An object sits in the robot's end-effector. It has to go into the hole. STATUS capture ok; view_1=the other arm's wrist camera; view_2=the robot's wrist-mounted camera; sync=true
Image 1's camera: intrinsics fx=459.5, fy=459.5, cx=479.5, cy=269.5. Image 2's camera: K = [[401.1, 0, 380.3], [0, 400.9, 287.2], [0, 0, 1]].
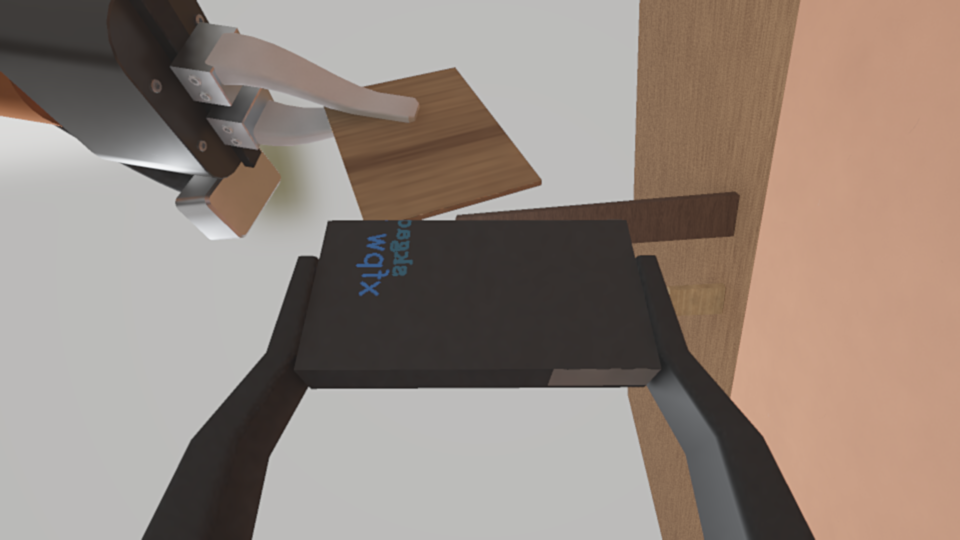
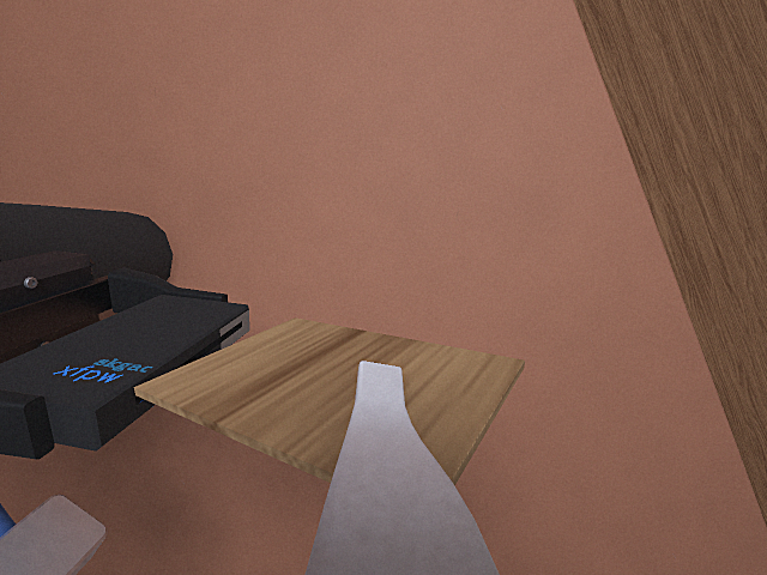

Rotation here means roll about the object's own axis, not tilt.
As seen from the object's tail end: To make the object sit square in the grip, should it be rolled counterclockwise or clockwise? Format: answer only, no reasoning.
Clockwise
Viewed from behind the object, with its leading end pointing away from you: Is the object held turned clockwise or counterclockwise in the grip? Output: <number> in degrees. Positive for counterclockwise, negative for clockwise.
3
